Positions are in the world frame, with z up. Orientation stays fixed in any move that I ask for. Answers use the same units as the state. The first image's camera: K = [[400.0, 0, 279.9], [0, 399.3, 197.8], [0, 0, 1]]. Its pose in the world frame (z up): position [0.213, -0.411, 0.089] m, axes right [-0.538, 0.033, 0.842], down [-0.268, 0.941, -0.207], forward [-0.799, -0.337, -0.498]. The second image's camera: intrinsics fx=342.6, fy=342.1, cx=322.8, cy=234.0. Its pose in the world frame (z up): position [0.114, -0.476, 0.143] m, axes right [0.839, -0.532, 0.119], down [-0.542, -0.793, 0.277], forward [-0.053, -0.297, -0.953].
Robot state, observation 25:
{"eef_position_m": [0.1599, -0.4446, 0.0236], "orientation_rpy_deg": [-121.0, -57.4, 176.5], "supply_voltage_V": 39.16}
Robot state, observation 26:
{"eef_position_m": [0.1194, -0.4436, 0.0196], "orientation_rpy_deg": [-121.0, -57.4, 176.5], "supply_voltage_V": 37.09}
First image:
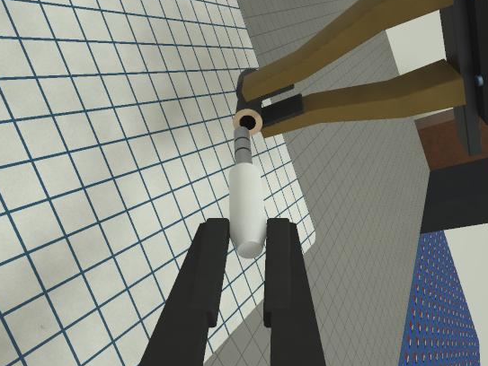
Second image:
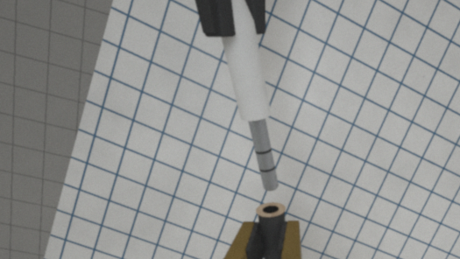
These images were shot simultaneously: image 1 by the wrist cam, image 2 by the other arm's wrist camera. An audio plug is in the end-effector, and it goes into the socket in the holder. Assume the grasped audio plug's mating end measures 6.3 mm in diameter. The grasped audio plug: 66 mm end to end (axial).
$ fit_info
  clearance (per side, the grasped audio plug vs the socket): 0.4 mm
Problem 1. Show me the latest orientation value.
[-121.0, -57.4, 176.5]
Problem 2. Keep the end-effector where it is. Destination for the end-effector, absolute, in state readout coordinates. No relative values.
[0.1194, -0.4436, 0.0196]
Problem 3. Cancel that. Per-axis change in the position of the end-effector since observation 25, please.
[-0.0405, 0.0010, -0.0040]
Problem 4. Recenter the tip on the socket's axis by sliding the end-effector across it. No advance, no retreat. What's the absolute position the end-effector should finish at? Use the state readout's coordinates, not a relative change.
[0.1181, -0.4434, 0.0212]
